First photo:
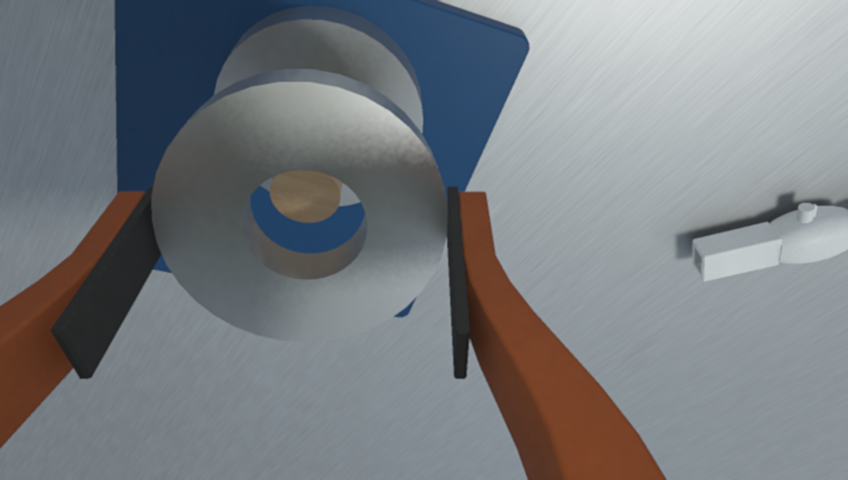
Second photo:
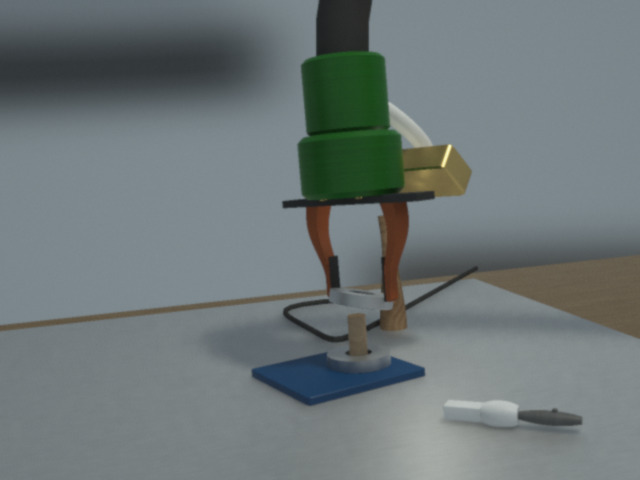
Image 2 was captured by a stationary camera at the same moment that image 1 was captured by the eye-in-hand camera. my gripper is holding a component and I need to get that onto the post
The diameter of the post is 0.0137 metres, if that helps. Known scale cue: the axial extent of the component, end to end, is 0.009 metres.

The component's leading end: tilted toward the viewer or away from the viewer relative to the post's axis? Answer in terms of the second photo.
Toward

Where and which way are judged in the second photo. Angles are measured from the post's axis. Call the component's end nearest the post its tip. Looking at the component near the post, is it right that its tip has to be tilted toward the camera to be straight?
No

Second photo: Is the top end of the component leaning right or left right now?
Right

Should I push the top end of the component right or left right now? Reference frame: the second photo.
Left

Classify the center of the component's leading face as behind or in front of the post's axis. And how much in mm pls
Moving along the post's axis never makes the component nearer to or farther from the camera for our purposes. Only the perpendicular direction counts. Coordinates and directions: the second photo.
Behind, 1.3 mm
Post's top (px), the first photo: (305, 195)
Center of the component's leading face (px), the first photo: (309, 204)
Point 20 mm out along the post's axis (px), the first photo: (290, 263)
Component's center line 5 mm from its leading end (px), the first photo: (307, 216)
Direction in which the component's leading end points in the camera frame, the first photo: [-0.12, -0.48, 0.87]
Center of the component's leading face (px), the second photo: (360, 304)
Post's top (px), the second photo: (356, 315)
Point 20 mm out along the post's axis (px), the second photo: (354, 289)
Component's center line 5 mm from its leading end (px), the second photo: (361, 298)
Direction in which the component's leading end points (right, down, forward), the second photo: [-0.12, 0.99, 0.03]
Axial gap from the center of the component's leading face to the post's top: 7.7 mm
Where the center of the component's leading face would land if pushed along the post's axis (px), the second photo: (361, 314)
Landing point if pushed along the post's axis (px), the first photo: (313, 180)
